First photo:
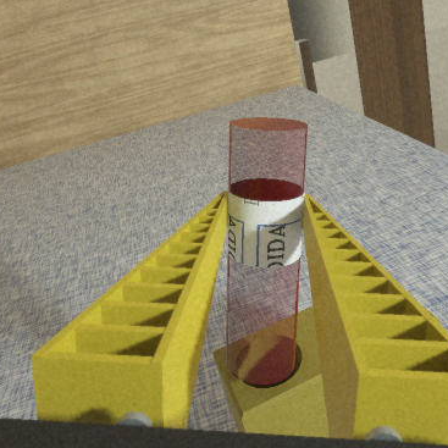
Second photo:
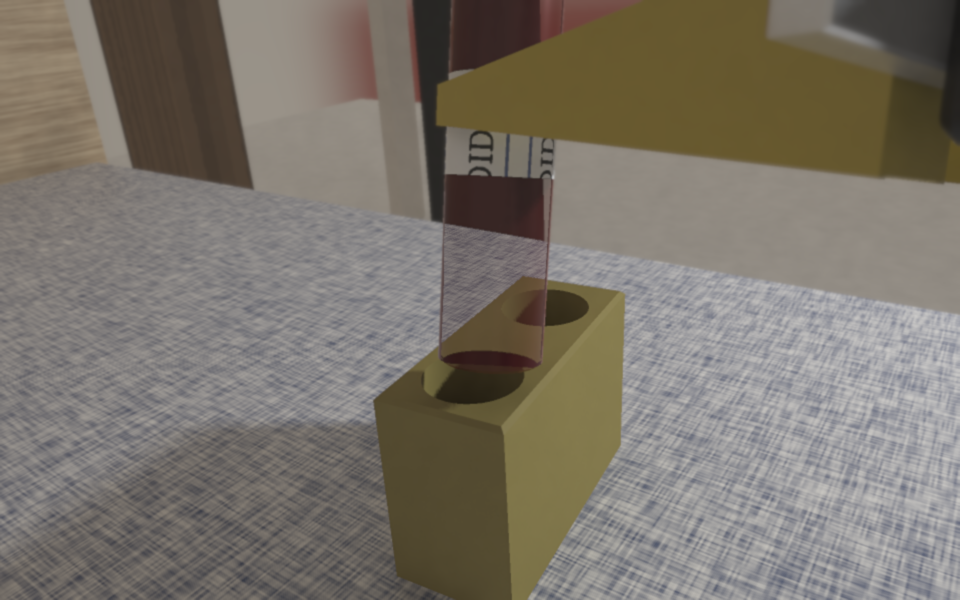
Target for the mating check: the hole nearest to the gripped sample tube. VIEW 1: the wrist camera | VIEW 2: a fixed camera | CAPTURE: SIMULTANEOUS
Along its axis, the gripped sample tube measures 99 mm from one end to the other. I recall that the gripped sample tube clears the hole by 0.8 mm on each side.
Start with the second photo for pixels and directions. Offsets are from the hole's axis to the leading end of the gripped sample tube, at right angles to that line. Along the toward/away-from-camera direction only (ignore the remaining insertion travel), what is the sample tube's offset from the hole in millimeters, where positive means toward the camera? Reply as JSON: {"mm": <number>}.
{"mm": 9}
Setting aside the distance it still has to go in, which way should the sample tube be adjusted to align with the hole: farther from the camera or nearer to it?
Farther
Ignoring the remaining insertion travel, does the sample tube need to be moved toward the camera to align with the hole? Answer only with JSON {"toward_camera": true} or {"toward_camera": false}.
{"toward_camera": false}
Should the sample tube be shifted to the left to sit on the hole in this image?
Yes
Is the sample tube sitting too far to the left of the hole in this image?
No
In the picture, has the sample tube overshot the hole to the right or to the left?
It has overshot to the right.
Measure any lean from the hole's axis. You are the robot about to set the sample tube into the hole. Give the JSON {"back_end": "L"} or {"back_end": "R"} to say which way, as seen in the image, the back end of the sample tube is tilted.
{"back_end": "R"}
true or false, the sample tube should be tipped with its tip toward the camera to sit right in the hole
false
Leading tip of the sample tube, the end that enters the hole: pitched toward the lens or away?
Toward the lens
